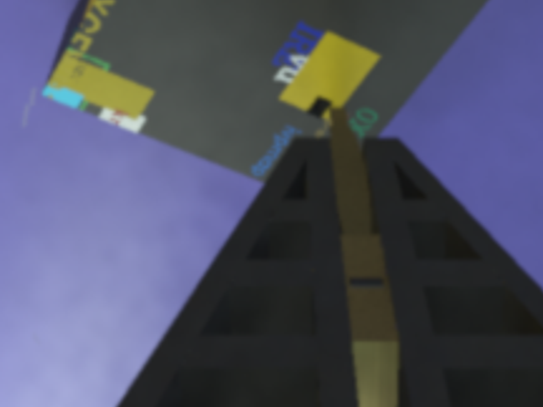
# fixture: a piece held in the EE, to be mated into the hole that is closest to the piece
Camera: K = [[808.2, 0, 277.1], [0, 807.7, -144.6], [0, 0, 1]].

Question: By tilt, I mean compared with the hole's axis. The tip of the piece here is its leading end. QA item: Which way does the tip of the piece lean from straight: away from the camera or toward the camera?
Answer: The tip leans 14° away from the camera.
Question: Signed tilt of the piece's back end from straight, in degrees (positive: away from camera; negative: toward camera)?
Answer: -14°
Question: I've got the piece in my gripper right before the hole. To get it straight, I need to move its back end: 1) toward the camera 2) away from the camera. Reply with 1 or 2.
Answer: 2
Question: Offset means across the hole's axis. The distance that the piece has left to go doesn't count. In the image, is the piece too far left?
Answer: No
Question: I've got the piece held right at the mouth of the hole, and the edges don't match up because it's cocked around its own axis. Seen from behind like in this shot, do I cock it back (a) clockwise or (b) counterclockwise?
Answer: a
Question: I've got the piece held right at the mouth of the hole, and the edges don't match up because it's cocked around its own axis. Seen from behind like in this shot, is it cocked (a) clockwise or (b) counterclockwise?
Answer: b
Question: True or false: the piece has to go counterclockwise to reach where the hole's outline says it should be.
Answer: False.
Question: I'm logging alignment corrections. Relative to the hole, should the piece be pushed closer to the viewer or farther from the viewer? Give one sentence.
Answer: It should be pushed closer to the viewer.
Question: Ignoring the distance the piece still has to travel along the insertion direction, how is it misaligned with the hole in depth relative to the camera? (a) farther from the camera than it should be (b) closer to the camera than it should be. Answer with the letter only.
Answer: a
